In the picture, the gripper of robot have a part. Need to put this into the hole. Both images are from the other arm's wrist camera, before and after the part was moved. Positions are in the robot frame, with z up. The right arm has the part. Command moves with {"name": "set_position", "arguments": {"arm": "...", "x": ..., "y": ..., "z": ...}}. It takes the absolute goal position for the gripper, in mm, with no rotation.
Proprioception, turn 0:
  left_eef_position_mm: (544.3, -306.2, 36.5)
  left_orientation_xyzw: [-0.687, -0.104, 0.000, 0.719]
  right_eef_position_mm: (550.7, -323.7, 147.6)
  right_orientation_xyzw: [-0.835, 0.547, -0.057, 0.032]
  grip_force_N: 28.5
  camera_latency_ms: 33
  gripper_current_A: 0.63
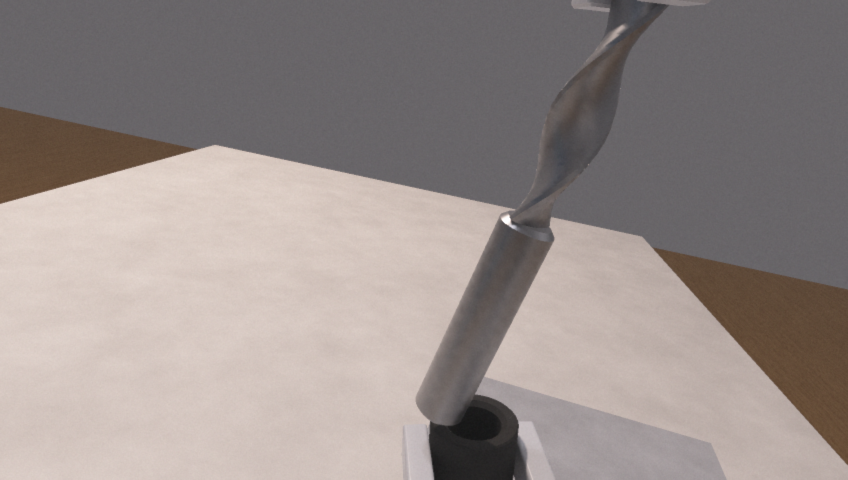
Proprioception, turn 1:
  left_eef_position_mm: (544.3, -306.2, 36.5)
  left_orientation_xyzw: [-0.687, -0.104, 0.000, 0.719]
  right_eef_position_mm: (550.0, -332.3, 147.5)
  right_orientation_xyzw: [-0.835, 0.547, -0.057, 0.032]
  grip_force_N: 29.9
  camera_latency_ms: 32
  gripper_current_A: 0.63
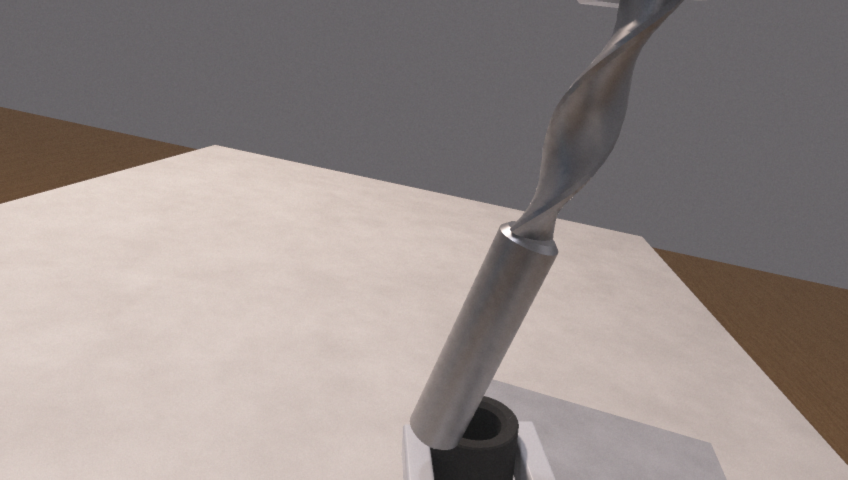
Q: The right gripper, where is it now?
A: (550.0, -332.3, 147.5)
